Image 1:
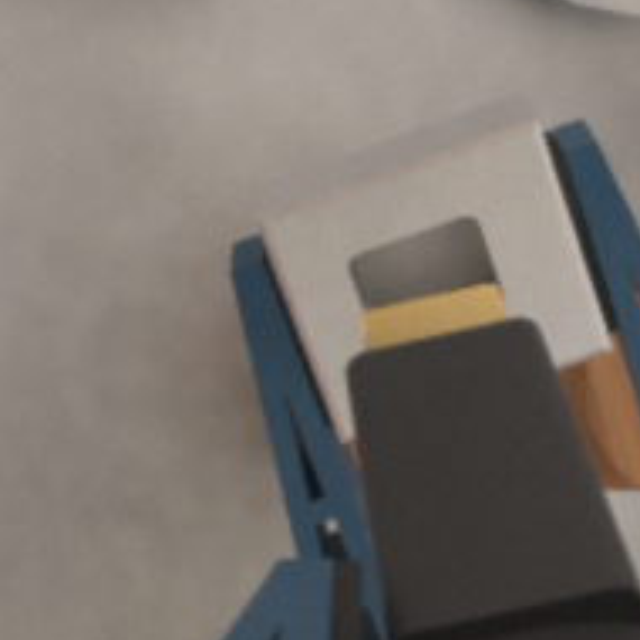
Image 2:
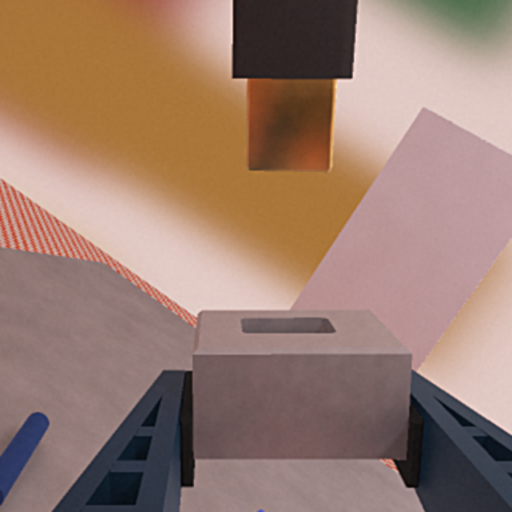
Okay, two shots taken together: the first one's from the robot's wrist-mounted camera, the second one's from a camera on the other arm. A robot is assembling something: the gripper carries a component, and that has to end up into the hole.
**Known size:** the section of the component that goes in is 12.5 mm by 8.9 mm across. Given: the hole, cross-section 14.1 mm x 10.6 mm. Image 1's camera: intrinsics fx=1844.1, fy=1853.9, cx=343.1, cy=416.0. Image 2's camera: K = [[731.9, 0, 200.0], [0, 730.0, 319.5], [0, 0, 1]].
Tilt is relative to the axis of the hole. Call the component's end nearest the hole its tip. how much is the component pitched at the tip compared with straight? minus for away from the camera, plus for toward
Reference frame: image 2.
-8°

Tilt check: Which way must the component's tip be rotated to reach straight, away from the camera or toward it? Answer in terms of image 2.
The tip must be rotated 8° toward the camera.

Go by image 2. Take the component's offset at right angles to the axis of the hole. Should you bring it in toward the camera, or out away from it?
In toward the camera

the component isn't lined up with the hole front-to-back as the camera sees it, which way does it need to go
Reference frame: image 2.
forward, toward the camera

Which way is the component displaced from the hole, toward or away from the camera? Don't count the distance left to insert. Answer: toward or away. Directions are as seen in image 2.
away
